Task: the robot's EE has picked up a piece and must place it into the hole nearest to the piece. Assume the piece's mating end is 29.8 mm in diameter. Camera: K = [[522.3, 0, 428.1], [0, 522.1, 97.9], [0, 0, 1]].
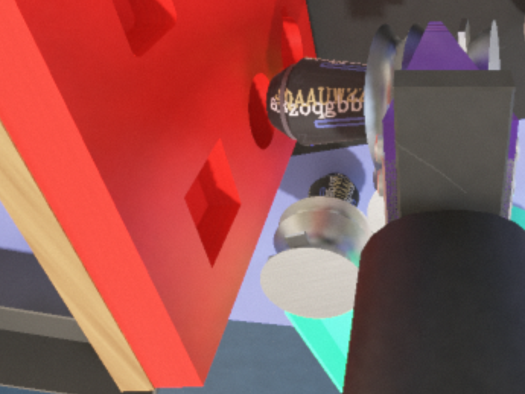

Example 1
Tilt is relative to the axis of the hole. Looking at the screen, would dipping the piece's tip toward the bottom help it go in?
Yes
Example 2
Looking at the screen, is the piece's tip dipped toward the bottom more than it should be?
No
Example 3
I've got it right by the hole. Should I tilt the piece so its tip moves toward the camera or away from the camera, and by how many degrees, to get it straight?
Tip toward the camera, 10°
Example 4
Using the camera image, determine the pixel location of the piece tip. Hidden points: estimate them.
(279, 101)
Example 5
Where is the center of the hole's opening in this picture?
(262, 111)
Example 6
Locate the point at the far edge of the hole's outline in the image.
(275, 110)
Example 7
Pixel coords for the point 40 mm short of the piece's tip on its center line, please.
(377, 101)
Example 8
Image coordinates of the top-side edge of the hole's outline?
(261, 73)
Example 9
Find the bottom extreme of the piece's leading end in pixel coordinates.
(279, 128)
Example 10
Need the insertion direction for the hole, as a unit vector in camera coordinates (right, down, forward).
[-1.00, 0.05, 0.04]
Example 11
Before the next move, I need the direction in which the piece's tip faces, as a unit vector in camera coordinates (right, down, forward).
[-0.98, 0.00, 0.20]
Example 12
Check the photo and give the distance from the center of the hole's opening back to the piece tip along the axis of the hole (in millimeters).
6.6 mm
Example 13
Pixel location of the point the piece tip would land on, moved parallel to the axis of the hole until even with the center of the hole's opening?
(262, 102)
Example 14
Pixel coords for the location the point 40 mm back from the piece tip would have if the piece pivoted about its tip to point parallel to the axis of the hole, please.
(380, 96)
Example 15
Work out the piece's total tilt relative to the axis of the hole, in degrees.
10 degrees
